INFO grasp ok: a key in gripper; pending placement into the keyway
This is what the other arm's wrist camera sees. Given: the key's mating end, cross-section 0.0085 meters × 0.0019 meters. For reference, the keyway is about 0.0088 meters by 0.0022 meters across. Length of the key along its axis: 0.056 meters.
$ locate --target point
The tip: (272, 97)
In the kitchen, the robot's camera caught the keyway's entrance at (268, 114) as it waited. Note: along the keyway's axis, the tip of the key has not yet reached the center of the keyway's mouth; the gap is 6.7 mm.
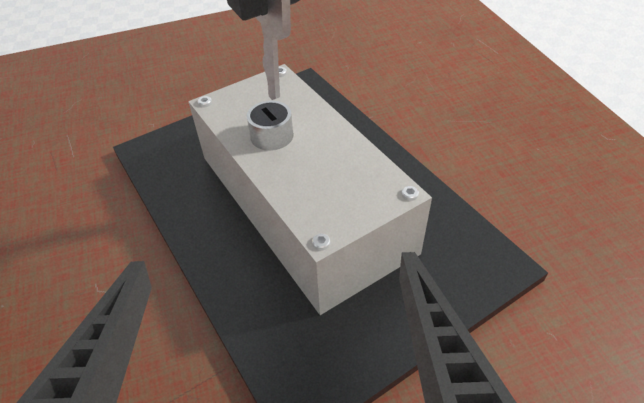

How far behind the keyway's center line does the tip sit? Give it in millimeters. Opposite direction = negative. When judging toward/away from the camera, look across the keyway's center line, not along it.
1.3

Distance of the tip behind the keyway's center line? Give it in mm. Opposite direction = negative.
1.3

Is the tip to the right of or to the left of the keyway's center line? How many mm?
Right, 2.2 mm

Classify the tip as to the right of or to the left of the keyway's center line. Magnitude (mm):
Right, 2.2 mm

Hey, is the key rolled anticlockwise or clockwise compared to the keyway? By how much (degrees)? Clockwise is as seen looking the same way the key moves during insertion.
0 deg

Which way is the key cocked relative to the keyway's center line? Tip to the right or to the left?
Left

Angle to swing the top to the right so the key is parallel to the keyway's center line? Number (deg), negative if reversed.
-3

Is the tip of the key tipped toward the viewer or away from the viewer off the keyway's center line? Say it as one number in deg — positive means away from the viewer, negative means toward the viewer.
7

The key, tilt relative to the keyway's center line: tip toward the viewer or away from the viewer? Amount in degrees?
Away, 7 deg
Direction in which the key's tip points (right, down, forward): [-0.03, 0.58, 0.81]
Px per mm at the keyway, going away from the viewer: 1.6
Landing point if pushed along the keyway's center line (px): (274, 111)
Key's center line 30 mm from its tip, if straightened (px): (262, 23)
